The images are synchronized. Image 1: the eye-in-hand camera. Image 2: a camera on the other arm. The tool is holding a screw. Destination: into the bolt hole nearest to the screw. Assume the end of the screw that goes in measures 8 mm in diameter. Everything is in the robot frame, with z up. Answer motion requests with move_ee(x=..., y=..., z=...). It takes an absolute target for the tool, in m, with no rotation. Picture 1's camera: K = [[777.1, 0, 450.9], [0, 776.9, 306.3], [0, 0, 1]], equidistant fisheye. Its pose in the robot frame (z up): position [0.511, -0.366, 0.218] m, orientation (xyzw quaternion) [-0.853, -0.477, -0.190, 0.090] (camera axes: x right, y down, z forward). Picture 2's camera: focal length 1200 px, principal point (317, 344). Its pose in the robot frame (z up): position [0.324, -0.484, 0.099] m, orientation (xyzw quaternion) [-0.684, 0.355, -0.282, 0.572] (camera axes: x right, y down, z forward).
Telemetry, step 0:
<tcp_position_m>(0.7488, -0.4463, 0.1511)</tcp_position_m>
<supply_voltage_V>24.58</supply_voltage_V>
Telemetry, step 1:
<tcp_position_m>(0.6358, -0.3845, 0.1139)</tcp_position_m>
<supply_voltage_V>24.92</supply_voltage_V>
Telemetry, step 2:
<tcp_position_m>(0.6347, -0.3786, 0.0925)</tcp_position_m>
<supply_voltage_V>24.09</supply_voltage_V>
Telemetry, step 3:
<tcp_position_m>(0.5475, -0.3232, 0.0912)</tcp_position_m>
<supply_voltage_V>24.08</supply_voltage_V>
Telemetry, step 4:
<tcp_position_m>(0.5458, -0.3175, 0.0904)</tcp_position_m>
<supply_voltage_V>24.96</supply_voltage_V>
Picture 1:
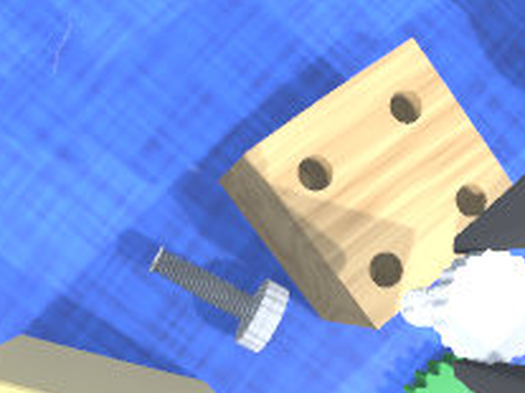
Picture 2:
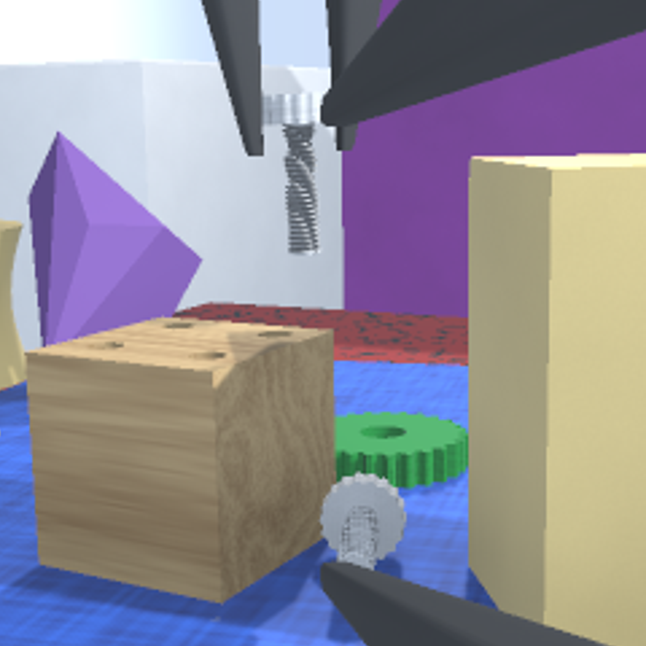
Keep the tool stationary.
move_ee(x=0.5458, y=-0.3175, z=0.0904)
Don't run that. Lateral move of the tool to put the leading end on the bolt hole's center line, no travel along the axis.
move_ee(x=0.5387, y=-0.3138, z=0.0904)
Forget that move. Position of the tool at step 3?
(0.5475, -0.3232, 0.0912)
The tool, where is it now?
(0.5458, -0.3175, 0.0904)
